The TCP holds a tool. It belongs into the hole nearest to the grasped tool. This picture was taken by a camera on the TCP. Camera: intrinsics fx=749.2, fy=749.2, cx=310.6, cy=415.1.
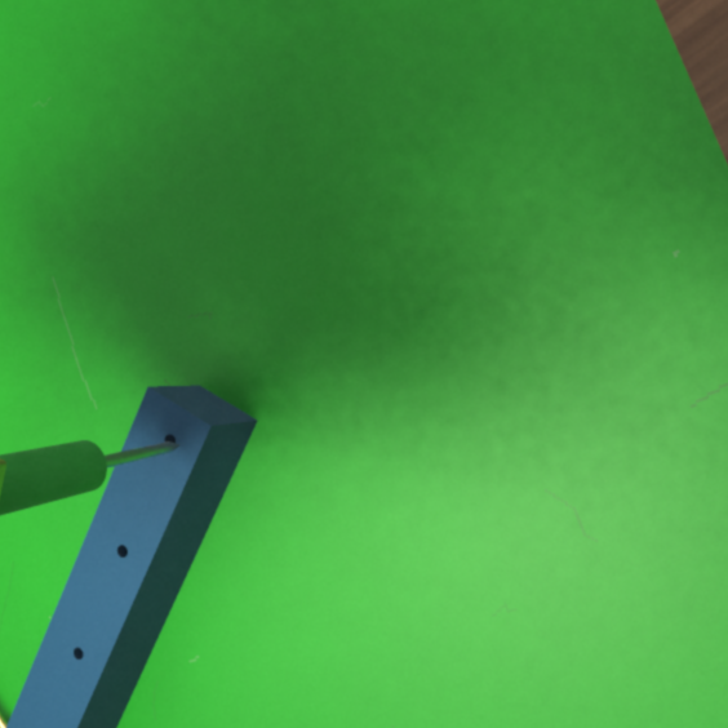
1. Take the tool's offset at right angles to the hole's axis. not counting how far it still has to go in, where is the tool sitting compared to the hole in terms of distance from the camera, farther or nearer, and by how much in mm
nearer, 3.3 mm

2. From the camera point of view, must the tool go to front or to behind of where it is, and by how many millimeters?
To behind, 3.3 mm

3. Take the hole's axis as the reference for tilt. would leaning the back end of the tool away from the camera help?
no

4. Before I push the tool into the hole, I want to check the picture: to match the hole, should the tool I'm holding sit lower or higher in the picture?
higher

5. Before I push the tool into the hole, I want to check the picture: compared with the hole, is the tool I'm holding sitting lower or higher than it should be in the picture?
lower

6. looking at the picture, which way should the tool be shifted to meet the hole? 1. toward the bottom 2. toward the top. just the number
2

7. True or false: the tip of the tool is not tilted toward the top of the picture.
False

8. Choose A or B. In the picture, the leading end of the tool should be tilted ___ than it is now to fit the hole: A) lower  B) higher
A

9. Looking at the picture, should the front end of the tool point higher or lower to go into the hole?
lower
